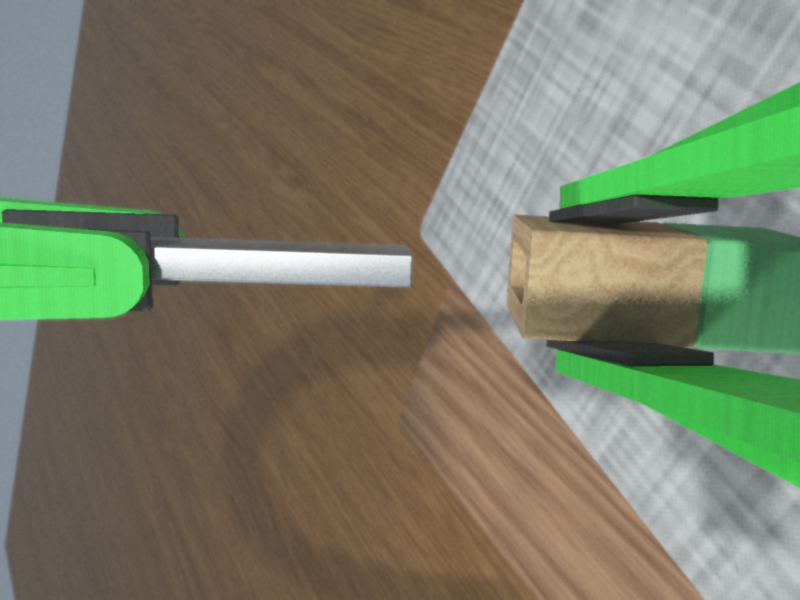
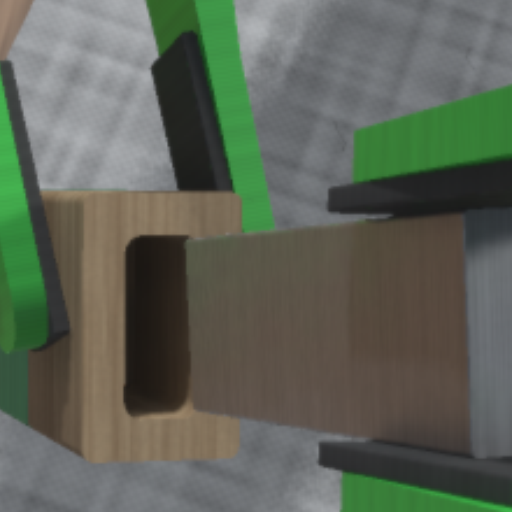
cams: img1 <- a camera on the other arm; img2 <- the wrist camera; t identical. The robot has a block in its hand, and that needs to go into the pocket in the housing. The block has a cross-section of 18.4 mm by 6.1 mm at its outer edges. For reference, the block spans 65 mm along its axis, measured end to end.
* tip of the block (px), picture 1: [408, 265]
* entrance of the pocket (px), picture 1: [517, 271]
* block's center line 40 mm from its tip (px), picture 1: [196, 258]
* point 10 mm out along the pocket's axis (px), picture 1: [465, 268]
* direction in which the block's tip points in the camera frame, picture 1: [1.00, 0.03, 0.04]
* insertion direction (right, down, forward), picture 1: [1.00, 0.06, -0.02]
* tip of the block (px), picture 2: [215, 323]
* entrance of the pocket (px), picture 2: [162, 327]
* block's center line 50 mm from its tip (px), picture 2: [416, 329]
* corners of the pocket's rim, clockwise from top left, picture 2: [124, 235], [201, 235], [199, 417], [123, 419]
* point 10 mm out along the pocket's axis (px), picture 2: [187, 334]
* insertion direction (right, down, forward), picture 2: [-0.21, -0.11, 0.97]
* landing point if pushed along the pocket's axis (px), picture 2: [160, 310]
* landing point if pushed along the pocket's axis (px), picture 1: [519, 271]
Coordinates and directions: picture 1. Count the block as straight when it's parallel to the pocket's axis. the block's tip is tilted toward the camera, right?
no
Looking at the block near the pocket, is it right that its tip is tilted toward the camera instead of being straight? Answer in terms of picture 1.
No
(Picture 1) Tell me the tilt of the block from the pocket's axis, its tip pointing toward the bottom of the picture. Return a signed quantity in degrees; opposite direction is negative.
-1
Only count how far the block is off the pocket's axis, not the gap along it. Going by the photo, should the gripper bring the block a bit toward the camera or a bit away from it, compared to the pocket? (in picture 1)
A bit away from the camera, 2.0 mm.
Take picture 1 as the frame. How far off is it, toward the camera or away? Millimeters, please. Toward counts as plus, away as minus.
+2.0 mm
